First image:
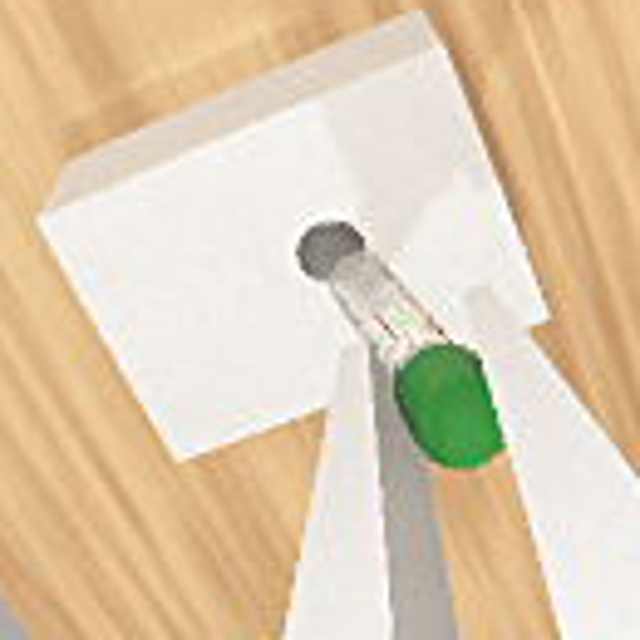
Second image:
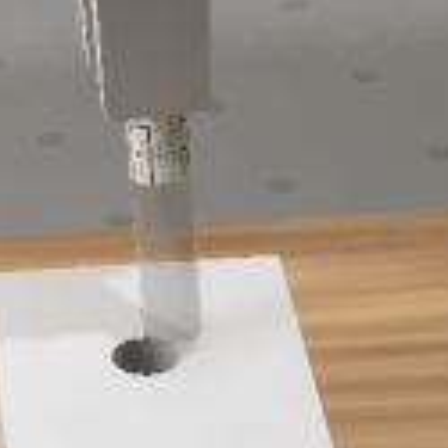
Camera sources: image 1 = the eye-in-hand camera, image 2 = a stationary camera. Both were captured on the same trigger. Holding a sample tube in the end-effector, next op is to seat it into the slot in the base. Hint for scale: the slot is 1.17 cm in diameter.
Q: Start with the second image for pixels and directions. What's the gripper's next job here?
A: Swing the sample tube's tail end 5 degrees to the right and 11 degrees toward the viewer, pivoting on its tip. Shift the sample tube 4.6 mm to the left and 3.0 mm toward the viewer. Then slide it straight in.
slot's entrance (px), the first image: [331, 252]
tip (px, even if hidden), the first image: [357, 278]
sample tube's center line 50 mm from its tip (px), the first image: [447, 396]
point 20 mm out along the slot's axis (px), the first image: [337, 306]
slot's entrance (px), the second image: [146, 356]
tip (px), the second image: [173, 333]
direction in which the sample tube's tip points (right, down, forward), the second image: [0.06, 0.96, 0.27]
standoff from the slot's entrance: 2.7 mm
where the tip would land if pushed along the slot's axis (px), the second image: [173, 346]
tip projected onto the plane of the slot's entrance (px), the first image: [356, 271]
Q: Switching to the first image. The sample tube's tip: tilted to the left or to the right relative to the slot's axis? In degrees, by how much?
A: left, 10 degrees
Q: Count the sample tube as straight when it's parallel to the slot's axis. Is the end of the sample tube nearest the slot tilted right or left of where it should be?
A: left
